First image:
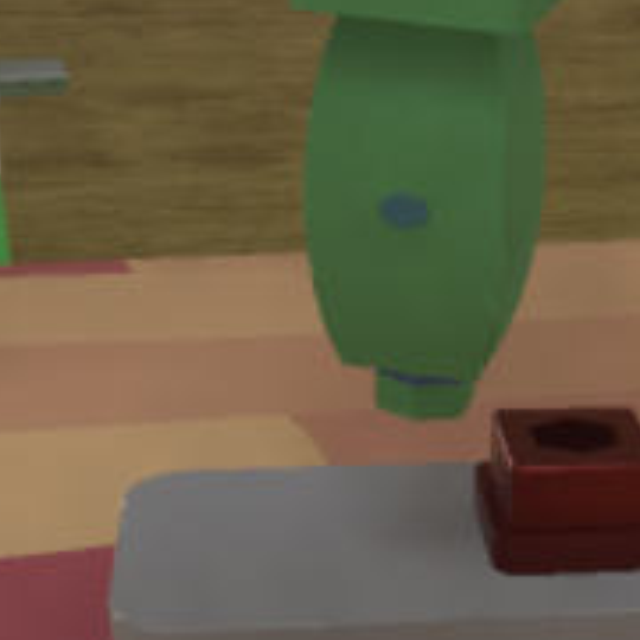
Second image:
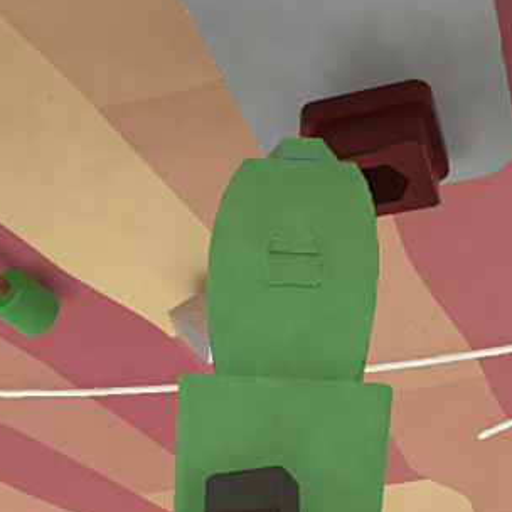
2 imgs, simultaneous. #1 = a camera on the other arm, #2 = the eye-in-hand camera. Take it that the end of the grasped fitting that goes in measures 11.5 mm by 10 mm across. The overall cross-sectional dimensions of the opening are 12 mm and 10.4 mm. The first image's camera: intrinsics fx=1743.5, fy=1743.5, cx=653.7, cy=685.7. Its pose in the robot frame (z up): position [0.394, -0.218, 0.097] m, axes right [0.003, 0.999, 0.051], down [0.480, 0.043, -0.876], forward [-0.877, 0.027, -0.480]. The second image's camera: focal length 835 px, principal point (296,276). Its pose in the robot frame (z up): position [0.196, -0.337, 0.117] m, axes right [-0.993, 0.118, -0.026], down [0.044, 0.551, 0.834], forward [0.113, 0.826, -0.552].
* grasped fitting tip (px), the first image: (425,403)
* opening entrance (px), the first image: (575,435)
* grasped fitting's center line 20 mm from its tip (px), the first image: (429,225)
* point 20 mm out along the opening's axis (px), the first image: (580,269)
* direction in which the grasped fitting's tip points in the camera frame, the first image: [-0.09, 0.86, 0.51]
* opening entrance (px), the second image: (377,186)
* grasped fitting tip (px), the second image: (302,157)
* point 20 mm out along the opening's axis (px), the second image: (380,281)
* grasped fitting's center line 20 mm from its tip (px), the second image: (295,266)
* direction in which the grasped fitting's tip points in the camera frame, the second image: [0.05, -0.86, 0.51]
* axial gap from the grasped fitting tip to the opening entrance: 7 mm
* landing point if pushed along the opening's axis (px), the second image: (303,124)
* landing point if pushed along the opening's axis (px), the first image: (425,463)
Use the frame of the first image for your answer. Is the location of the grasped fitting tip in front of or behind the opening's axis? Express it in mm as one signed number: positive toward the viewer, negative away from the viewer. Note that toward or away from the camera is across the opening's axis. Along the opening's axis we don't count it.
10
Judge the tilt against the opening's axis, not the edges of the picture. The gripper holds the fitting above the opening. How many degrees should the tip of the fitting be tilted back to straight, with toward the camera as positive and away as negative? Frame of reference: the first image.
+2.1°
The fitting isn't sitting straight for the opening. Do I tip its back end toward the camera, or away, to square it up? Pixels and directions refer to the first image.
Away
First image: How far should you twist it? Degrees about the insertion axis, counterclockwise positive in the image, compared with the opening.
+18.6
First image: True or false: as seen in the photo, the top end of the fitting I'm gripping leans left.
False
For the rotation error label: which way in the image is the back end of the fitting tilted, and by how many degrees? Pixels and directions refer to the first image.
Right, 2.1°
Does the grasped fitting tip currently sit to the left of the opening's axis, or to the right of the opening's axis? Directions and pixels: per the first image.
left
